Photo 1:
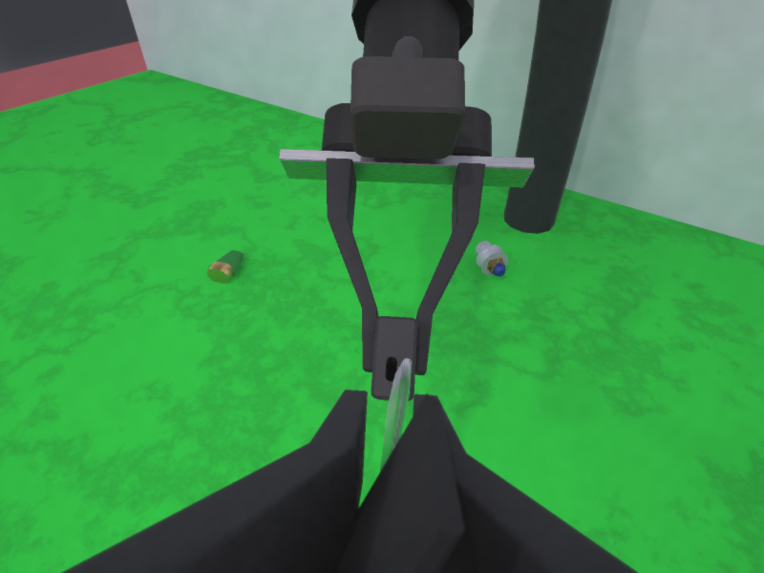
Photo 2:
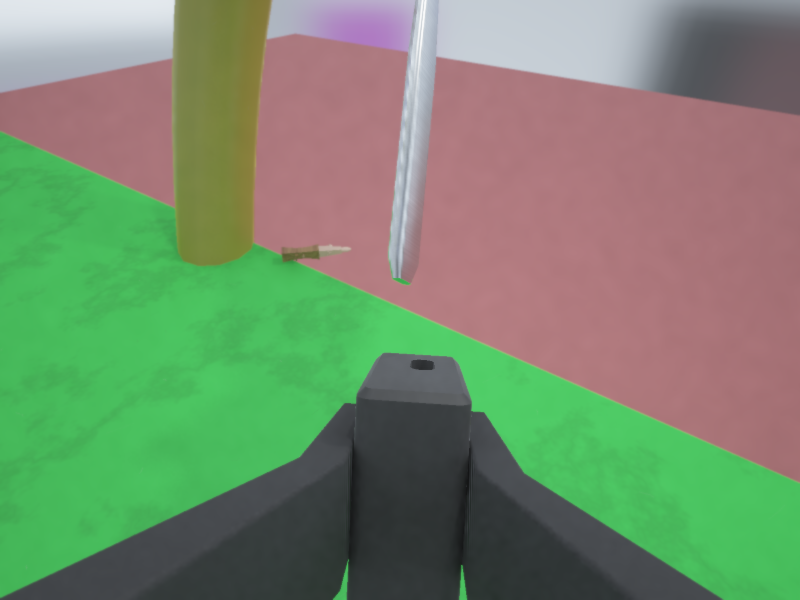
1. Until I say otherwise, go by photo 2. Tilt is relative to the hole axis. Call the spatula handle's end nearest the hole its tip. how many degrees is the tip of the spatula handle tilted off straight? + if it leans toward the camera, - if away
+15.4°
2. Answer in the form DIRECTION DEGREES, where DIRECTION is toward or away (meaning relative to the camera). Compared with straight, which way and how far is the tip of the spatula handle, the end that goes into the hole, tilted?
toward 15.4
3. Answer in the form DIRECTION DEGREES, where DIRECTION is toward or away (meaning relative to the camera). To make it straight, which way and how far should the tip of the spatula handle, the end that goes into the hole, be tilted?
away 15.4
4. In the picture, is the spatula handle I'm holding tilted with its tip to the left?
Yes
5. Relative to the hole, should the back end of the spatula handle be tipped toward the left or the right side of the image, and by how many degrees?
Toward the left side, 1.8 degrees
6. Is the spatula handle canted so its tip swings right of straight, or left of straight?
Left
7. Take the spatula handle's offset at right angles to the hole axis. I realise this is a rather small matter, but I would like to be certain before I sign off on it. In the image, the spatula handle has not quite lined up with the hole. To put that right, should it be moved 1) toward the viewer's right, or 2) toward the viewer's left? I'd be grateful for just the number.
1
